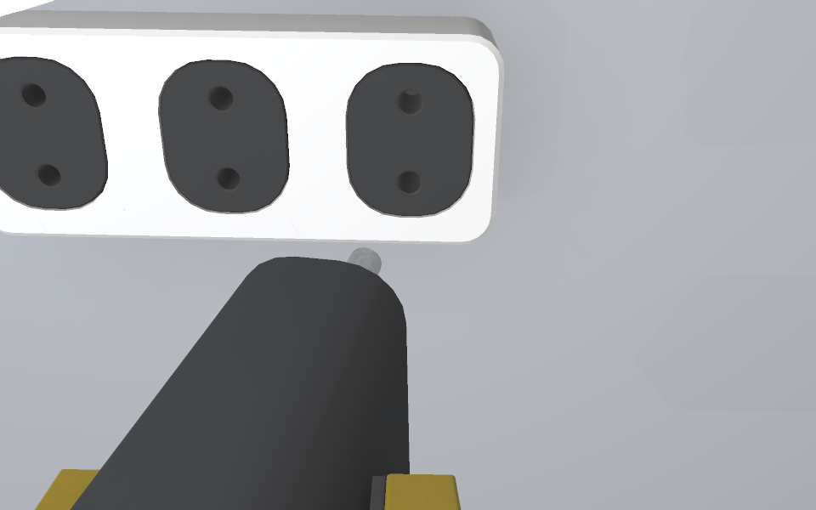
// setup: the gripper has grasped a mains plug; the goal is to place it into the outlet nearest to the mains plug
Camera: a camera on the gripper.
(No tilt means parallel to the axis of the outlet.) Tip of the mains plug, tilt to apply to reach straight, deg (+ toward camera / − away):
-6°
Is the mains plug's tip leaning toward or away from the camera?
It's leaning toward the camera.
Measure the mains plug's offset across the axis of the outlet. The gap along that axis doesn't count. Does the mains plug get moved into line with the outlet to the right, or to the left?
right
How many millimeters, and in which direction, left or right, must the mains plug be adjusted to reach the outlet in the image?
3.3 mm, right
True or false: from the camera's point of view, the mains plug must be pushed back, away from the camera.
False
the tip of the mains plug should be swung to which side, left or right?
left
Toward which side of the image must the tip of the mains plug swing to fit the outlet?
Left
